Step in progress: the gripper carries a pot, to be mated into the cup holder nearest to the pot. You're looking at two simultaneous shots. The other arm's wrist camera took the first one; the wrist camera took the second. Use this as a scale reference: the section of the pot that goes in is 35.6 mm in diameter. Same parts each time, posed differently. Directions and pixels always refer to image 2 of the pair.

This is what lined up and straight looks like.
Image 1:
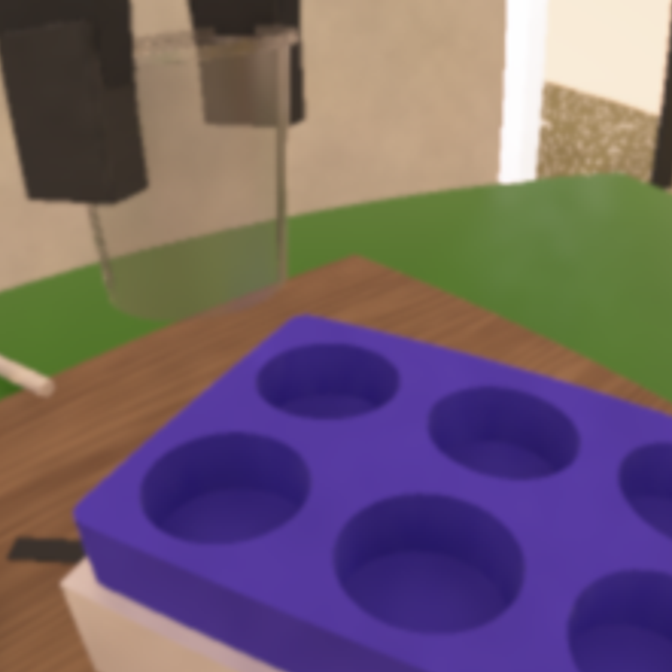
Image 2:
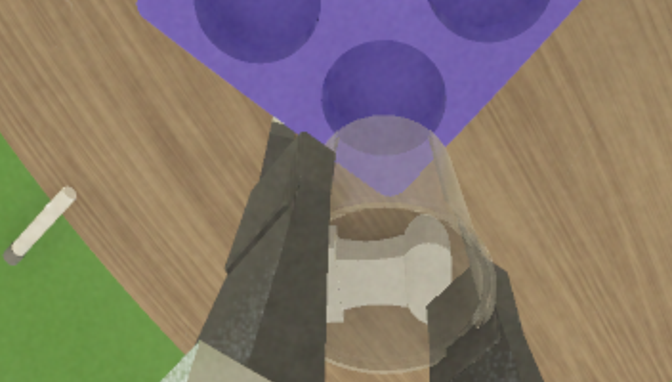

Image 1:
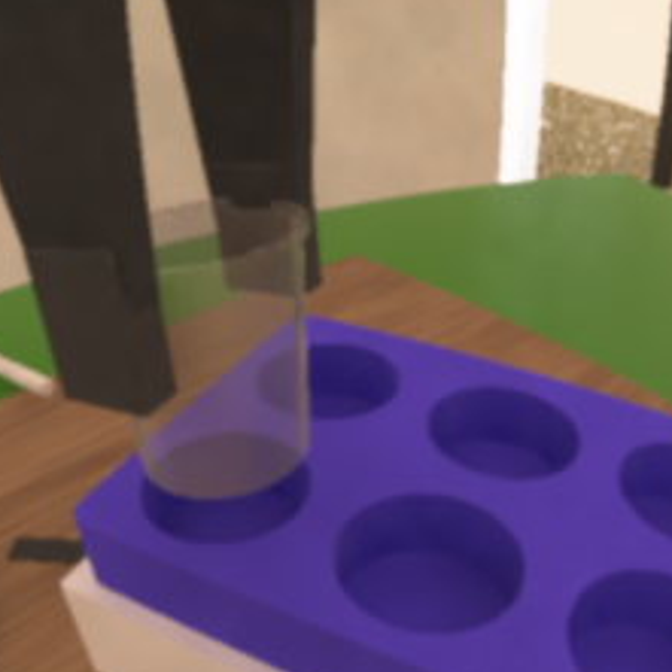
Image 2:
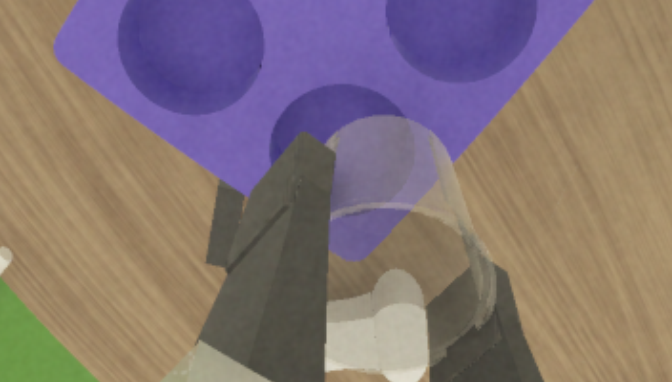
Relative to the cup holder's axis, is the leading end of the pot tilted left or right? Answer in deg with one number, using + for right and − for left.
4
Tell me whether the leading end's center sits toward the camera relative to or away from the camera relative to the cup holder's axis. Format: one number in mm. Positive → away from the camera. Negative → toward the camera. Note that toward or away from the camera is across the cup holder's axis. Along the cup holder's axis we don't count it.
-1
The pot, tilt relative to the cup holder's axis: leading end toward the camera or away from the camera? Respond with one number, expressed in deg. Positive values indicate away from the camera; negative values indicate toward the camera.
-2
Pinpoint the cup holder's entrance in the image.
x=342, y=153

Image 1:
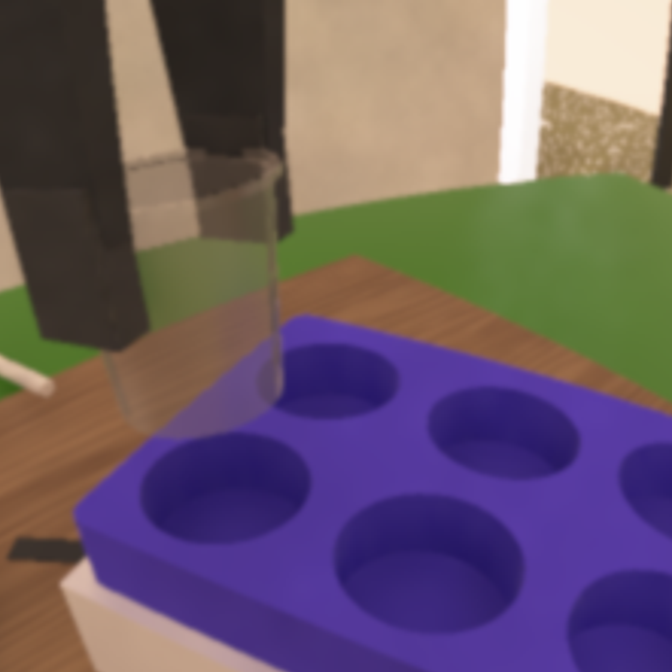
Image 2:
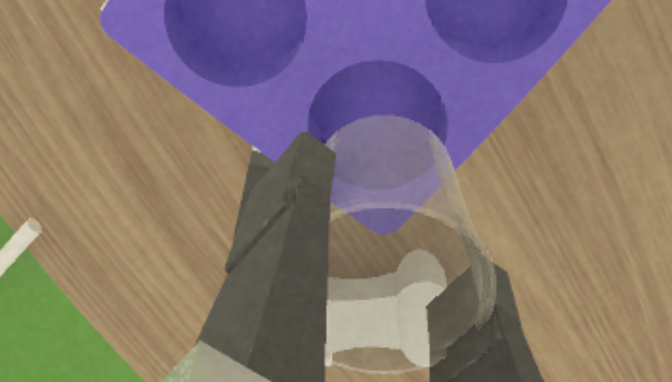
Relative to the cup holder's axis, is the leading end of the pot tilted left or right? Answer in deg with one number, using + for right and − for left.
2
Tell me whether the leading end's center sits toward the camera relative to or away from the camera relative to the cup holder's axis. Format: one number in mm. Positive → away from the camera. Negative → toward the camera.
3
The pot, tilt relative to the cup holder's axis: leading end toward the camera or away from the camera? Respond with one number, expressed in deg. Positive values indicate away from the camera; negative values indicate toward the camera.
-2
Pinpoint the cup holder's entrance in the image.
x=377, y=127

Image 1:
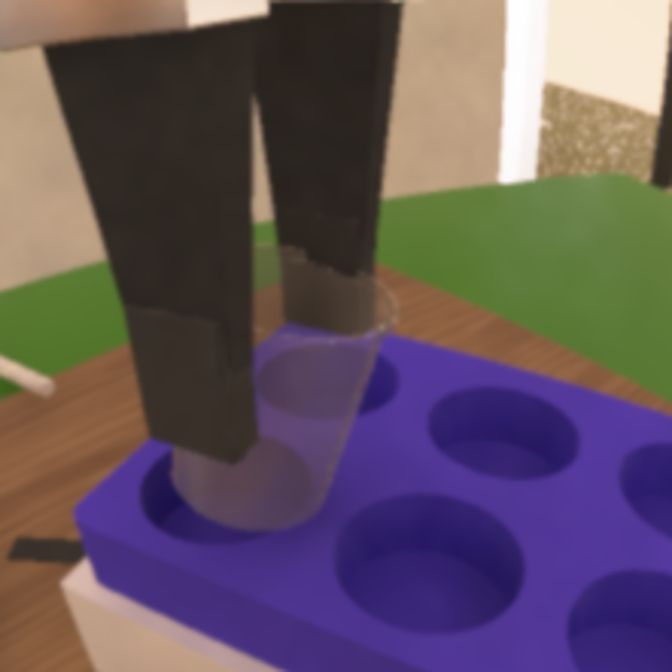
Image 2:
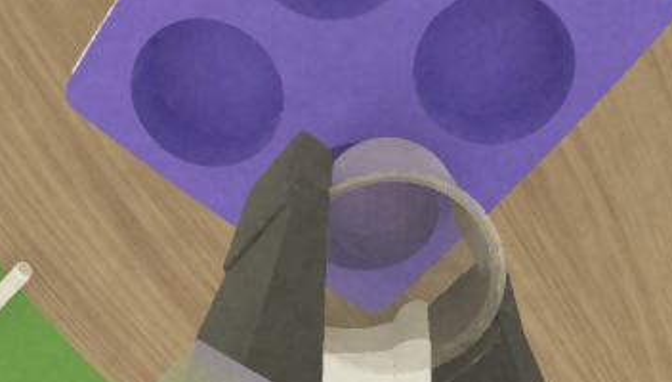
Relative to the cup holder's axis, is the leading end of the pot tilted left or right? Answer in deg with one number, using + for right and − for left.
-1
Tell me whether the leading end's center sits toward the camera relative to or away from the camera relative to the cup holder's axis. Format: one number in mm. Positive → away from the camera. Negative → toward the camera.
-6
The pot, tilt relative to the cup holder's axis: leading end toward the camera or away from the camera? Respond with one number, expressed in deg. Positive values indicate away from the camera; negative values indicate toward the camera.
13
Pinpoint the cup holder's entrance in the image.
x=363, y=210
